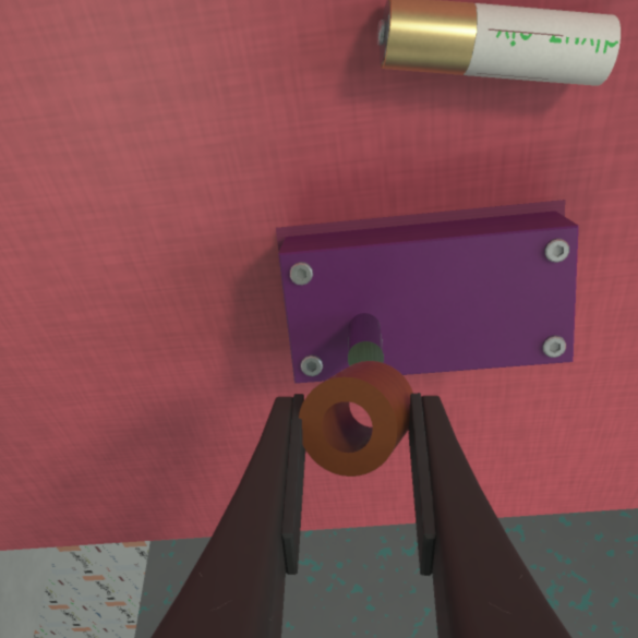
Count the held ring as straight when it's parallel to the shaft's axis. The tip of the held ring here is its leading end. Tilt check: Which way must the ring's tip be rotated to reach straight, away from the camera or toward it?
The tip must be rotated 13.3° toward the camera.

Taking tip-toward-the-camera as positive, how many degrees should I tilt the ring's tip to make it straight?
13.3 degrees

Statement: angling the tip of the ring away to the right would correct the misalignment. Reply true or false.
false

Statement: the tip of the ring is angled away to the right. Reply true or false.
true

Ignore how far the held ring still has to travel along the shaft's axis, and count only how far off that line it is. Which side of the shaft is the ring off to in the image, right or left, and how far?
Right, 0.8 mm
